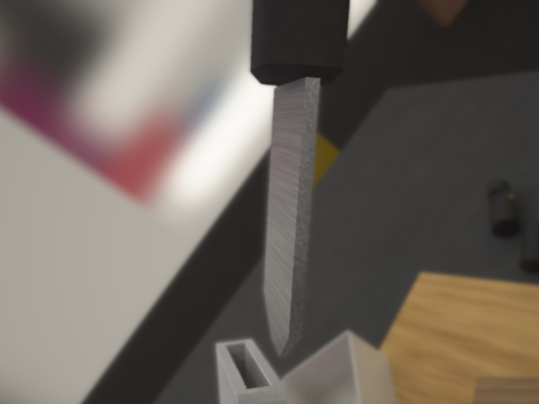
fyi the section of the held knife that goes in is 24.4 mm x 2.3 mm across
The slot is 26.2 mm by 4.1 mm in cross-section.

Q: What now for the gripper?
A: Tilt the held knife's back end 6° to the left and 8° away from the viewer, pivoting on its tip. Twist it 2° anticlockwise, as seen from its back end. Move the held knife 6.7 mm to the left. Then slide it straight in.
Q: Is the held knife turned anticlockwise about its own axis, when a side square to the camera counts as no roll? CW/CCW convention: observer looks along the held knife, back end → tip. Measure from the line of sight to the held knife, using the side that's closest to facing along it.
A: yes
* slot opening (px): [245, 362]
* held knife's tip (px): [278, 348]
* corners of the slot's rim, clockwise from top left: [226, 344], [244, 342], [270, 385], [247, 388]
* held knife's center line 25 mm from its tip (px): [285, 226]
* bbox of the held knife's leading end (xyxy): [271, 340, 285, 357]
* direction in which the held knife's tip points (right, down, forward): [-0.05, 0.97, 0.25]
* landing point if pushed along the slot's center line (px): [278, 360]
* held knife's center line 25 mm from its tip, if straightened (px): [270, 224]
